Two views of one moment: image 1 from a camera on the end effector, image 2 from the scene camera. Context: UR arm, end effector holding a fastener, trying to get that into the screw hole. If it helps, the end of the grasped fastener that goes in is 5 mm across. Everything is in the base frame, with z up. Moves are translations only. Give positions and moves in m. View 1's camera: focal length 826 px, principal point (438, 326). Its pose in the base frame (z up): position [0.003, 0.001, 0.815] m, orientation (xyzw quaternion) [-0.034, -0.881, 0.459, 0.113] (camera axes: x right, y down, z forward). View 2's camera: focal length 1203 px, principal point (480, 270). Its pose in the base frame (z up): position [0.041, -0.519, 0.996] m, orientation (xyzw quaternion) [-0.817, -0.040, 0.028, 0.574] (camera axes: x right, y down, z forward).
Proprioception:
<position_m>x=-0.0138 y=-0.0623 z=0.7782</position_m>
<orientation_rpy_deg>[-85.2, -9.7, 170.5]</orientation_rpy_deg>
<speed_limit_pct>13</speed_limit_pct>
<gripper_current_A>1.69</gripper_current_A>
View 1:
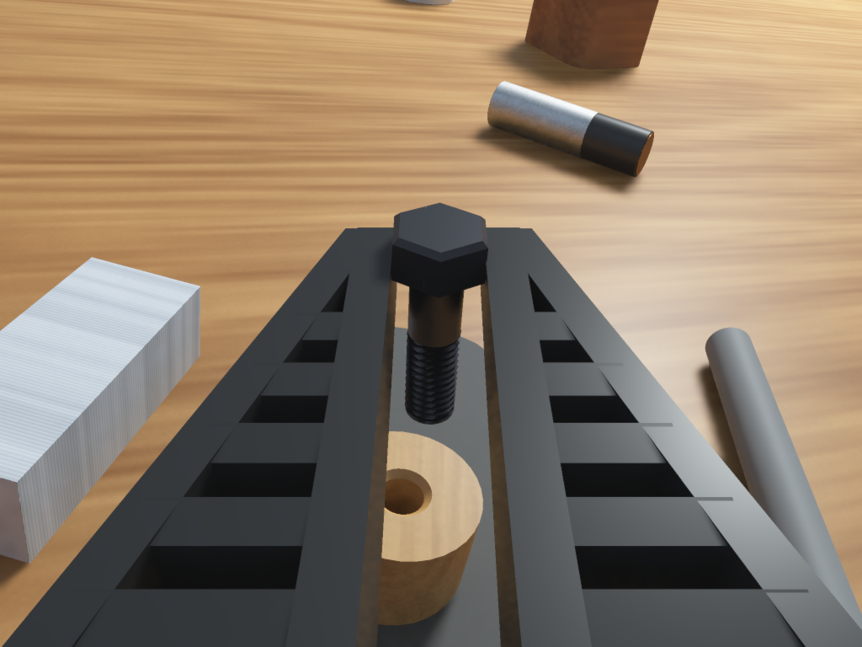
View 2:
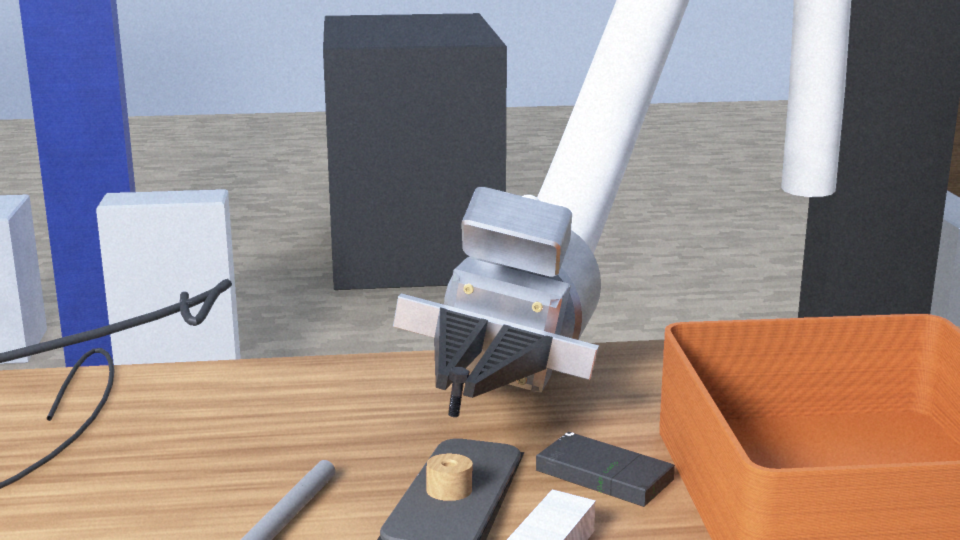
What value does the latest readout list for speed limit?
13%
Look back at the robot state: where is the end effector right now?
x=-0.0138 y=-0.0623 z=0.7782
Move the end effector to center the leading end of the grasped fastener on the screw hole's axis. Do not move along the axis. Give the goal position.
x=-0.0146 y=-0.0680 z=0.7786
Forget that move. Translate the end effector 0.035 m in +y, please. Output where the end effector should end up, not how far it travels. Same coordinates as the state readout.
x=-0.0138 y=-0.0273 z=0.7782
